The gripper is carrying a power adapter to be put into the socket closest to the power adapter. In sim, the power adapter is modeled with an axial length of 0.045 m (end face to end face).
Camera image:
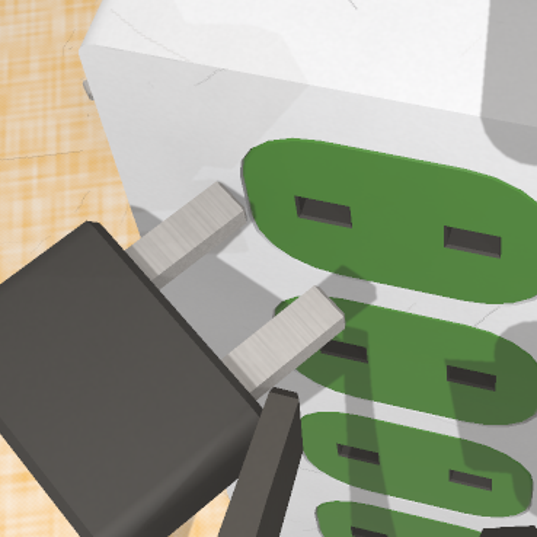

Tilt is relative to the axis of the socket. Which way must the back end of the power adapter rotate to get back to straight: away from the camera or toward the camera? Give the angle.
Toward the camera, 12°
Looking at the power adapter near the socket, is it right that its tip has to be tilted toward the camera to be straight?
No
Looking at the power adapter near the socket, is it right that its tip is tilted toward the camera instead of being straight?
Yes
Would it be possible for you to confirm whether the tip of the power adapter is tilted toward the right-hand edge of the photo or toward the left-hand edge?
It is tilted toward the right-hand edge.
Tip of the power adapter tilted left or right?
Right
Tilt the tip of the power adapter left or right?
Left
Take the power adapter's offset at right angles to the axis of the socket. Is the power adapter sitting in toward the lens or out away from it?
out
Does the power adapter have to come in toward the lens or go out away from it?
in
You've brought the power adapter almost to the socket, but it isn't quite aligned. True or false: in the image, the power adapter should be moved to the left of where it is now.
False
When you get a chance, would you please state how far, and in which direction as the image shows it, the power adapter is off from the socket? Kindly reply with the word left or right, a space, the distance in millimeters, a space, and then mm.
left 14.5 mm
